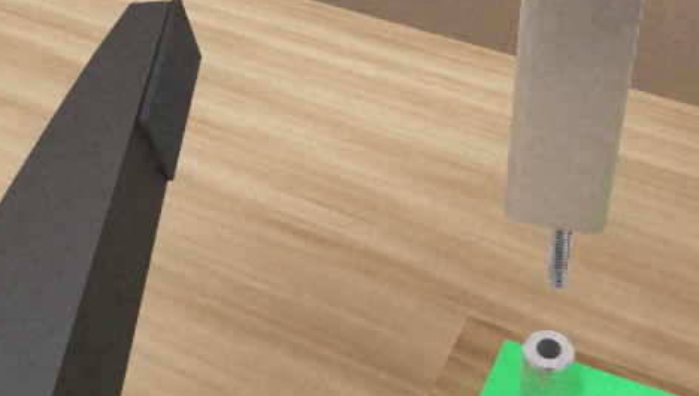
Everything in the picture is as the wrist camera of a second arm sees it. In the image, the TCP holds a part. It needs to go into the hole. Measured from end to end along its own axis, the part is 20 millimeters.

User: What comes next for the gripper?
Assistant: It's lined up and straight, so guide it straight in.
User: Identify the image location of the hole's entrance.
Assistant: [548, 348]
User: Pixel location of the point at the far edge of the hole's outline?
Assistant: [550, 338]
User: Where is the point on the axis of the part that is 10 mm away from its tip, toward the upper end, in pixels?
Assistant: [562, 233]
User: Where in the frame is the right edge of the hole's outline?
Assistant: [561, 350]
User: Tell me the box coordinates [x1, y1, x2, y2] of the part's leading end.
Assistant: [547, 274, 566, 289]
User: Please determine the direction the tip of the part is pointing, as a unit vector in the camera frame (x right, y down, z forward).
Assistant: [-0.02, 0.84, 0.54]
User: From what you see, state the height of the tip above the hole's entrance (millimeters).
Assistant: 15.9
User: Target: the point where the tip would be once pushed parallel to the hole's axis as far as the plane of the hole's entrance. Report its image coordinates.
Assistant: [549, 351]
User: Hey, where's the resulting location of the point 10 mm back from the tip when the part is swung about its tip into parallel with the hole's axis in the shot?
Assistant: [562, 234]
